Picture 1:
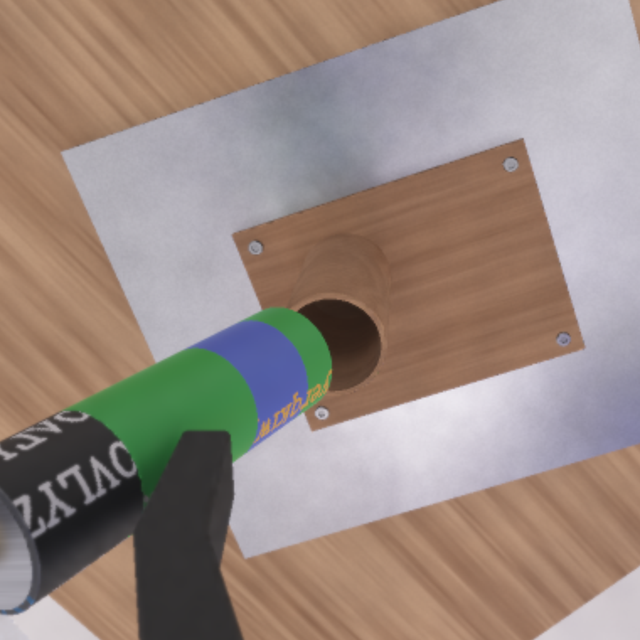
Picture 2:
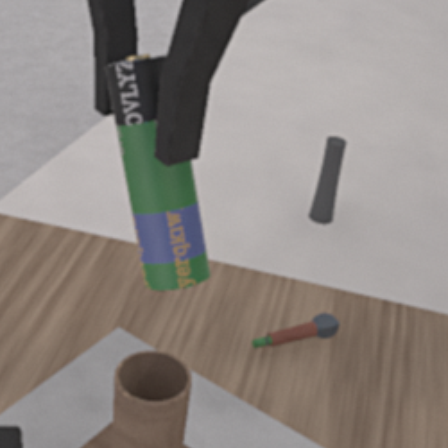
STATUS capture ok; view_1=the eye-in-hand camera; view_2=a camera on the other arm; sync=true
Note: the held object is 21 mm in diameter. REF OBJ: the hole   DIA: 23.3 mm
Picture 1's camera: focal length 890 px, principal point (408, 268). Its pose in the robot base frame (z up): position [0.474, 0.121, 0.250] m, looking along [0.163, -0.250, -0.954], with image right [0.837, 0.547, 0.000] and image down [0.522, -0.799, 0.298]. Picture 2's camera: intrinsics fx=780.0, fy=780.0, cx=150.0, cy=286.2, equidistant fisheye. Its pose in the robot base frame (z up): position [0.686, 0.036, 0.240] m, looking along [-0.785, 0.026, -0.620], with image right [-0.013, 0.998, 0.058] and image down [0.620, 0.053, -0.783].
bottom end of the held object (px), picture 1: (287, 357)
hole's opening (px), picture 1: (331, 345)
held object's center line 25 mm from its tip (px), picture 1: (204, 407)
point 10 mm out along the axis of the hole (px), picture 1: (327, 362)
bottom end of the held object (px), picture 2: (178, 281)
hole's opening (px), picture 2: (153, 376)
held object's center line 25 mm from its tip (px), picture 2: (164, 203)
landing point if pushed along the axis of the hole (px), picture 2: (170, 354)
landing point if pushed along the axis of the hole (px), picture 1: (305, 302)
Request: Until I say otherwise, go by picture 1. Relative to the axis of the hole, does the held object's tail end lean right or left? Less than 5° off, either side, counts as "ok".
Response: left
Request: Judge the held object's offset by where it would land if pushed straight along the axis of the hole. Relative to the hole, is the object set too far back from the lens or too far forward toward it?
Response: Too far forward toward the lens, 8.7 mm.
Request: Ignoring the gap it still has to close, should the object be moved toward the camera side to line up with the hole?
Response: No
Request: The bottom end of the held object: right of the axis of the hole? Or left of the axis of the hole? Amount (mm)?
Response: 8.4 mm left
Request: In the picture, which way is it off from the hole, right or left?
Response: left
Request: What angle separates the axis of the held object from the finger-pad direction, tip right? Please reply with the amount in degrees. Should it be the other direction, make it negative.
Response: 27
